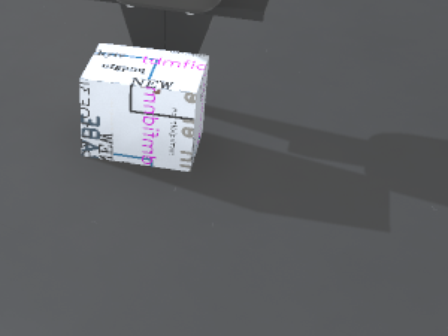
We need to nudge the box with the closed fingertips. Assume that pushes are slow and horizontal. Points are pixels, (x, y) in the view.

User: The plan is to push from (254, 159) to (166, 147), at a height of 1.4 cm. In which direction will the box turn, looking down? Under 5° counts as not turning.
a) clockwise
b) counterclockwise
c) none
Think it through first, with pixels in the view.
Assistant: In the view, it goes mostly left.
The center of mass is at (144, 106). Projected to the push's height, it's at (143, 123).
The push's line passes below the center of mass.
Pushing left, below the center of mass, turns it clockwise.
Answer: a
